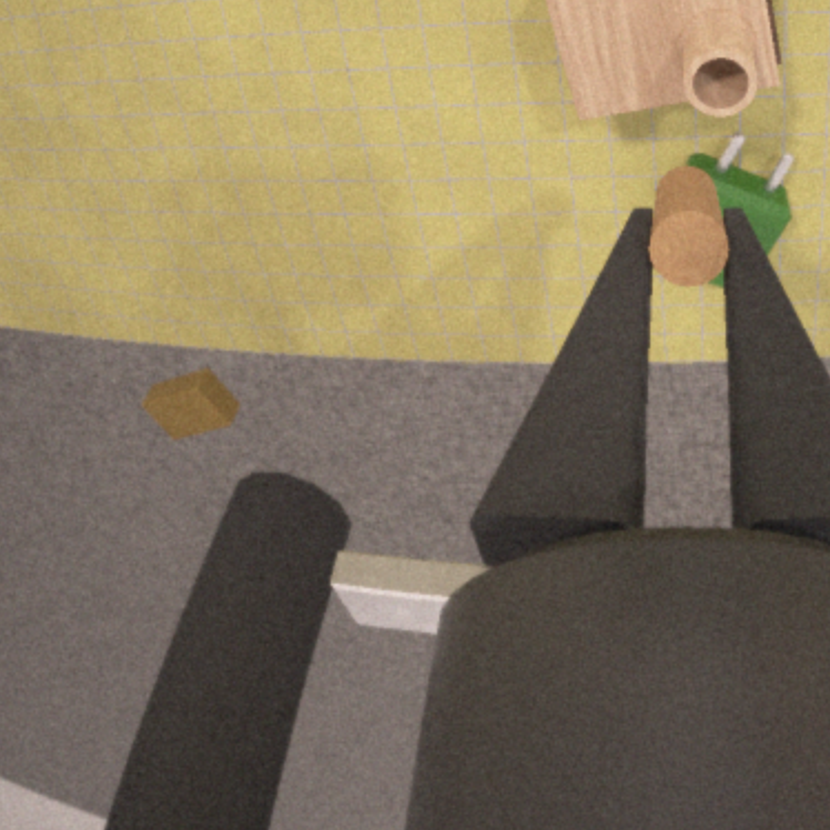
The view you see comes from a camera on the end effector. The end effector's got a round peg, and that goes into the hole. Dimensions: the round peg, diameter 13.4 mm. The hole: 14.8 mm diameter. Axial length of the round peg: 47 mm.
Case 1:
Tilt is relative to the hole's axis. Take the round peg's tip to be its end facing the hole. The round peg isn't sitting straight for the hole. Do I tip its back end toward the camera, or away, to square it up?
Away

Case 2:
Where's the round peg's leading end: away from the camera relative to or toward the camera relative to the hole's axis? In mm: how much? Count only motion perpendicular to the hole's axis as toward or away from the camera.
away, 6.5 mm

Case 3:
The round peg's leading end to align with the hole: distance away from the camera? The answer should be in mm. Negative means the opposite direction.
-6.5

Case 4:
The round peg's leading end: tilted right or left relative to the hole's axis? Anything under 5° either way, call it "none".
none
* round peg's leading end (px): (686, 195)
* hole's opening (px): (720, 83)
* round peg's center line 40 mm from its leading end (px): (688, 239)
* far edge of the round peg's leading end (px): (687, 225)
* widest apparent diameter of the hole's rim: 57 px
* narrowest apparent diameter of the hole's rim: 51 px
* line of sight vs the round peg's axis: 11°
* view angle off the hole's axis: 26°
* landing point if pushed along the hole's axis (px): (686, 107)
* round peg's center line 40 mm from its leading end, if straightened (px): (686, 313)
